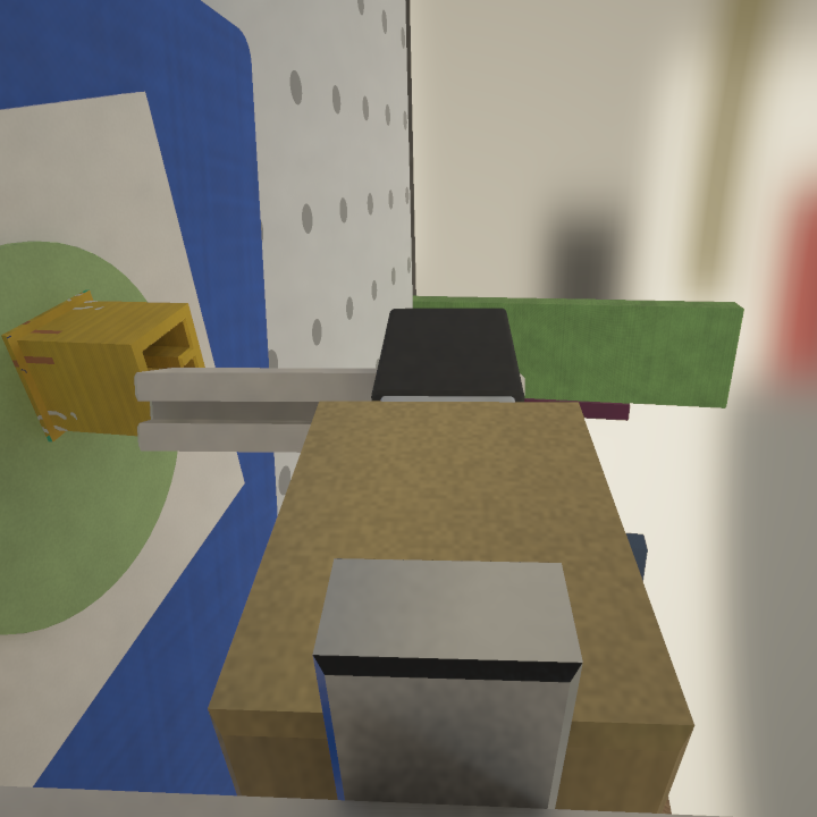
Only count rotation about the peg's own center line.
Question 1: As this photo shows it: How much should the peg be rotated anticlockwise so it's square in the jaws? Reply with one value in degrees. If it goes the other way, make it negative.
+24
